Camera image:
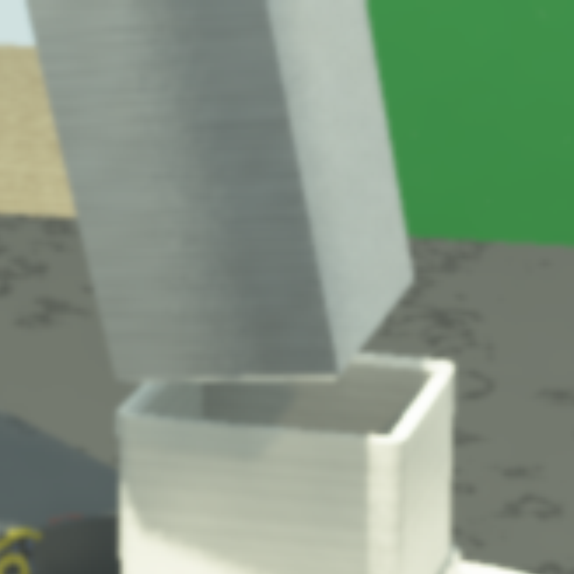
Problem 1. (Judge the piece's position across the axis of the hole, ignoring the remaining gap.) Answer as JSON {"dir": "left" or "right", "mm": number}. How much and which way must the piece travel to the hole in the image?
{"dir": "right", "mm": 3}
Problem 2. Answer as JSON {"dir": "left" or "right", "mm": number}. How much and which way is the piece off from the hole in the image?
{"dir": "left", "mm": 3}
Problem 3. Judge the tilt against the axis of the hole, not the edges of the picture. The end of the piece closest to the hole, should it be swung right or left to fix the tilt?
It should be swung left.
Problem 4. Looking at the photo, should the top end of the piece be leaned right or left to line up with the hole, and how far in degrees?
Right, 11°
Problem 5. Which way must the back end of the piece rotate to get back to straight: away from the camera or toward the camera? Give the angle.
Away from the camera, 6°
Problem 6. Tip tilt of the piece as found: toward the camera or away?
As found, the tip is tilted 6° away from the camera.
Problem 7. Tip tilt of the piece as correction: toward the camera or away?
As correction, the tip should be tilted 6° toward the camera.
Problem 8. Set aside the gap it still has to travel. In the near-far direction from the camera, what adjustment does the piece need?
Move it farther from the camera.
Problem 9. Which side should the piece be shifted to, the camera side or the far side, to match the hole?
The far side, 14 mm.
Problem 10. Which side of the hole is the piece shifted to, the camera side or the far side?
The camera side, 14 mm.
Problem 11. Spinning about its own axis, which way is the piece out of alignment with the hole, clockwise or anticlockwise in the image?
It's out clockwise.
